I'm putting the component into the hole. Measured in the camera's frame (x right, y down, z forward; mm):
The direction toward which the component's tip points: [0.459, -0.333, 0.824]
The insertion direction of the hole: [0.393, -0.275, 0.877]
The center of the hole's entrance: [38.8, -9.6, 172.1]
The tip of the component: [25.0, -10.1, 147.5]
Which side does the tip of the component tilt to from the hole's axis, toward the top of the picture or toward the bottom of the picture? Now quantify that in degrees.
4° up
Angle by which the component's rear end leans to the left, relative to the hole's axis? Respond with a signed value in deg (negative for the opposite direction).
4
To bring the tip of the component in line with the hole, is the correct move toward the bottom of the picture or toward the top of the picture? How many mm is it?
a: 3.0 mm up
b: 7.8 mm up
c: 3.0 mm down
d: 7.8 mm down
d
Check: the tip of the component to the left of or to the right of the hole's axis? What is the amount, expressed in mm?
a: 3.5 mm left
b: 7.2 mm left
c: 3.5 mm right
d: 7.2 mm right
a
